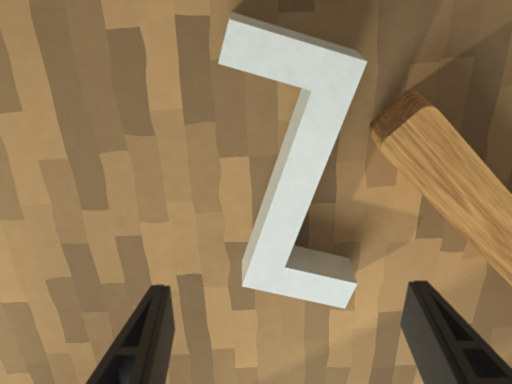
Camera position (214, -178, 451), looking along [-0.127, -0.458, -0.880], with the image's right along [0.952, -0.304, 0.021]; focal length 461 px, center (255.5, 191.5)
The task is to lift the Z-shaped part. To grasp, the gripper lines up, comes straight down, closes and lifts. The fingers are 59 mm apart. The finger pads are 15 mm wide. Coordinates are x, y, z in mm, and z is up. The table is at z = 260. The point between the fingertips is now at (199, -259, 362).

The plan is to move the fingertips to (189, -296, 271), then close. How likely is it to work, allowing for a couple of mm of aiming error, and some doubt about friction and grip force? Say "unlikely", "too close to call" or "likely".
likely
